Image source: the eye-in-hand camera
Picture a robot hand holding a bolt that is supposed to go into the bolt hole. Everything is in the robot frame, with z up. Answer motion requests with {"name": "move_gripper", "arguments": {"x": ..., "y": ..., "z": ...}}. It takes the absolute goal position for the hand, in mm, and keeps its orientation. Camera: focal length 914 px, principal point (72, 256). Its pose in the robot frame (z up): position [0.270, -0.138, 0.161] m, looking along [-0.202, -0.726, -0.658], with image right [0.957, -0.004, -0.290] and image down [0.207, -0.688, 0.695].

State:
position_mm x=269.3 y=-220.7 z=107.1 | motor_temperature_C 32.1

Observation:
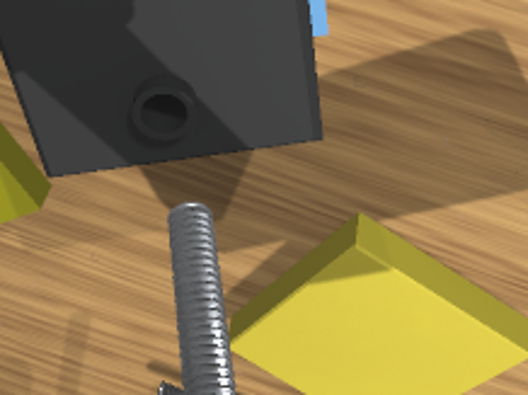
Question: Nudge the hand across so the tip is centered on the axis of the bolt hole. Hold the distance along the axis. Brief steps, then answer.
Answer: Now at x=269.3 y=-220.7 z=107.1
Move by x=-4.8 y=-5.5 z=1.0
x: 269.3 - 4.8 = 264.5
y: -220.7 - 5.5 = -226.2
z: 107.1 + 1.0 = 108.1
Answer: {"name": "move_gripper", "arguments": {"x": 264.5, "y": -226.2, "z": 108.1}}

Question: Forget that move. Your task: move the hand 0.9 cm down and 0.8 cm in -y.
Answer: {"name": "move_gripper", "arguments": {"x": 269.3, "y": -228.7, "z": 98.1}}
